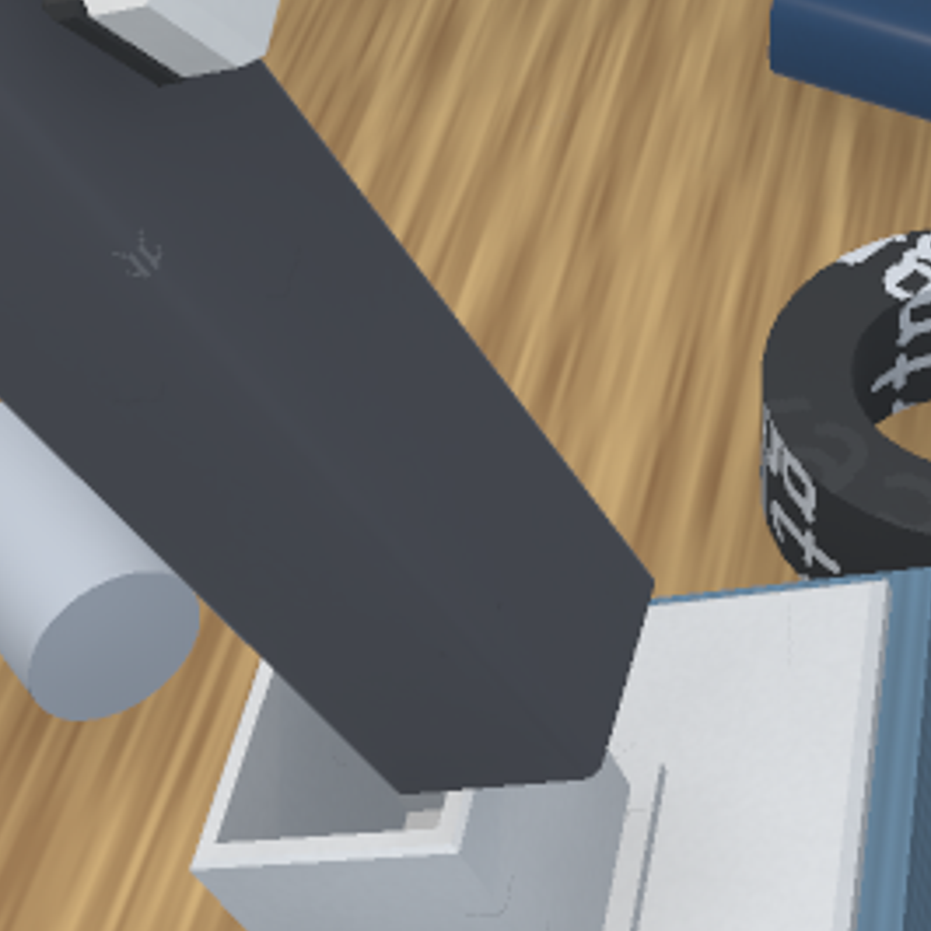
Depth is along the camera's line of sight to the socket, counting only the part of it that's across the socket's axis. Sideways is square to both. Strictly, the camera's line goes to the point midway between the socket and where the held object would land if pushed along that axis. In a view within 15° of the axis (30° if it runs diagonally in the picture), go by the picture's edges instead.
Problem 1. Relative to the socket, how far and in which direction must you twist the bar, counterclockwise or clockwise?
Twist it 5.2° counterclockwise.
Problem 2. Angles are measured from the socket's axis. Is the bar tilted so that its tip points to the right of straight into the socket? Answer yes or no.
yes
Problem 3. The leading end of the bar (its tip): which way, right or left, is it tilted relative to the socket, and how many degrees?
Right, 6.2°
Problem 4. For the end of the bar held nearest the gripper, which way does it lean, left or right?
left
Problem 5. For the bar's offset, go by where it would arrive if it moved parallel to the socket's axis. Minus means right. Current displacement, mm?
-10.3 mm
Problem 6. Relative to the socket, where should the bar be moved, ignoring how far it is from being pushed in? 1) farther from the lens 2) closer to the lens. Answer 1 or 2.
1
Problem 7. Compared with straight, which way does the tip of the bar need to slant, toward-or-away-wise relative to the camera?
Away from the camera
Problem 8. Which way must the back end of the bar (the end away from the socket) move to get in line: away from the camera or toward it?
Toward it
